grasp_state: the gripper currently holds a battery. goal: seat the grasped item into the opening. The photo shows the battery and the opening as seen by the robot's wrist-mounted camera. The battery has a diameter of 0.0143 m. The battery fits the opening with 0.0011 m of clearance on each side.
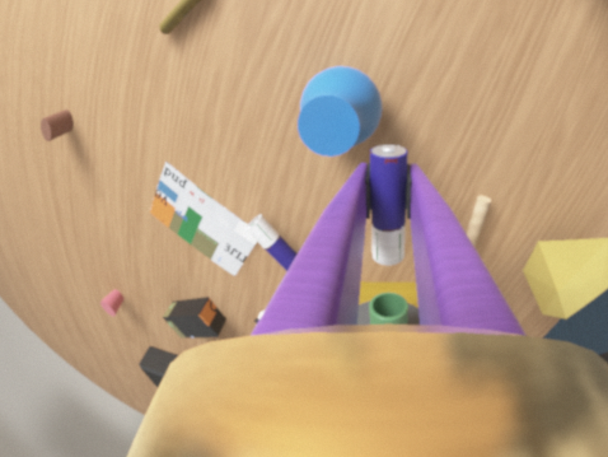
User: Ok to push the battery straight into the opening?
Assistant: Yes. It's lined up and straight, so guide it straight in.
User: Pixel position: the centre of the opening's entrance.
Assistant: x=388, y=305
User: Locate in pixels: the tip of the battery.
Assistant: x=388, y=255
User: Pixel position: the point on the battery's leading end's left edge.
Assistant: x=372, y=255
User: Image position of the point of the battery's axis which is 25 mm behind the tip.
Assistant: x=388, y=208
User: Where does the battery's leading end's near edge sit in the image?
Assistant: x=388, y=265
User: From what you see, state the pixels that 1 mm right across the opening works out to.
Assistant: 2.0
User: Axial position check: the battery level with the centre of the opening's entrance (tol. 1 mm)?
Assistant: No
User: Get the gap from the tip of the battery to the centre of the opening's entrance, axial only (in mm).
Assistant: 32.4
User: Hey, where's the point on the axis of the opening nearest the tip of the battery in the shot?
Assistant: x=388, y=256
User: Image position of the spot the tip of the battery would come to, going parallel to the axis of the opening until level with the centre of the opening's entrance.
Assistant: x=388, y=304
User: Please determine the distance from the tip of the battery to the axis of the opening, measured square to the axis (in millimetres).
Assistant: 0.5
